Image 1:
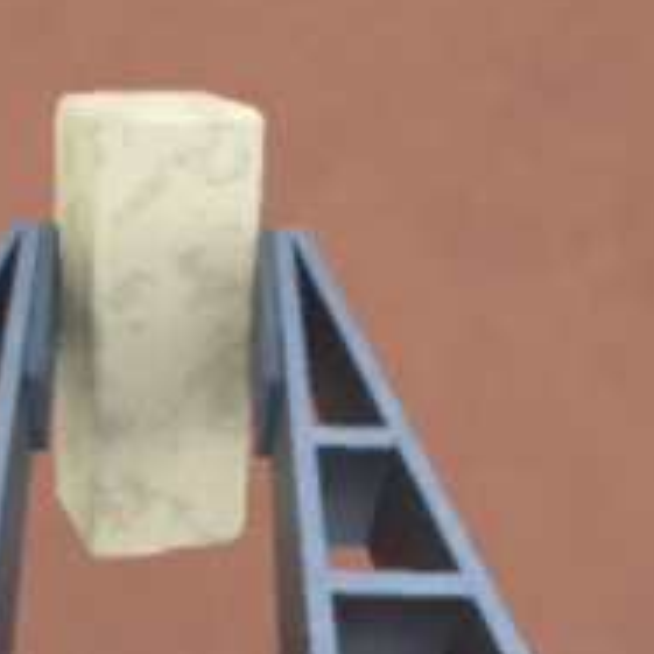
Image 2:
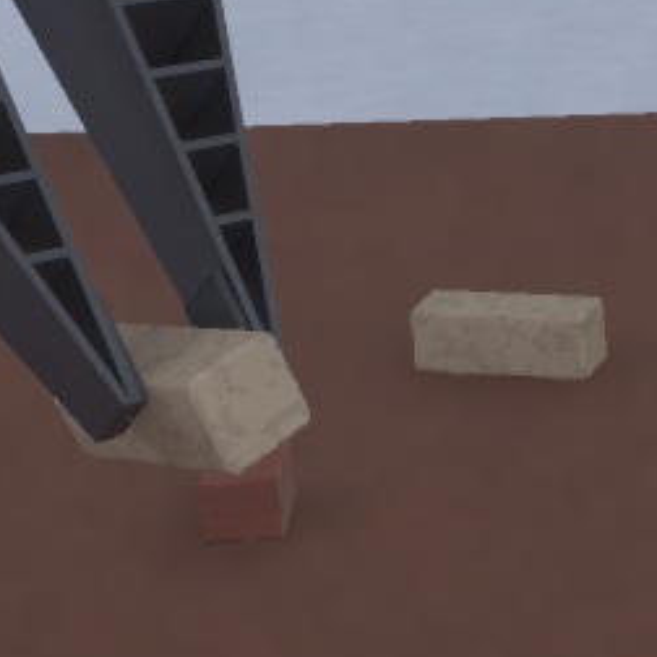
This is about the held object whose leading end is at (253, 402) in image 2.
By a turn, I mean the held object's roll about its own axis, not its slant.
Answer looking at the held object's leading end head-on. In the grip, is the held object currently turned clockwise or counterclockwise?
Counterclockwise
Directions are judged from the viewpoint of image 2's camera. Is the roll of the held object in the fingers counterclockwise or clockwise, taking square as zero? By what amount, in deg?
20° counterclockwise
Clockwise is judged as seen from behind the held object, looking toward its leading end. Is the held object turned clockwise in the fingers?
Yes
